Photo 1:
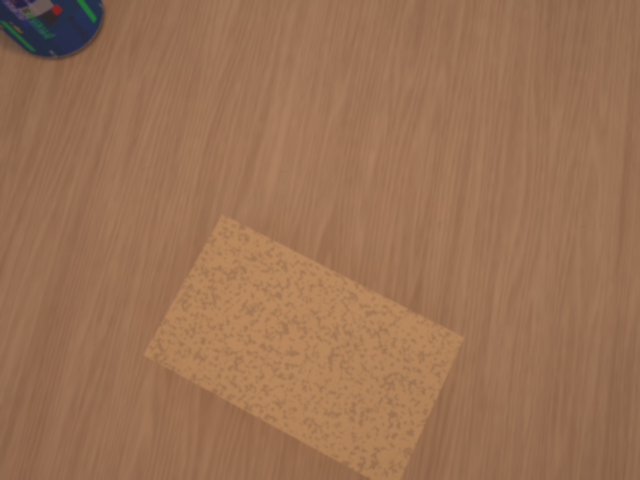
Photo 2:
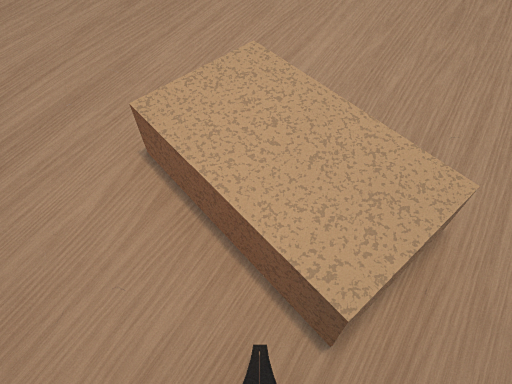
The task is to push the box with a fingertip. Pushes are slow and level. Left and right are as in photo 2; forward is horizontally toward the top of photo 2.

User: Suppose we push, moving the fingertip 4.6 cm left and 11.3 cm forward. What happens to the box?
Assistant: It slides, and turns clockwise by about 10° (seen from above).
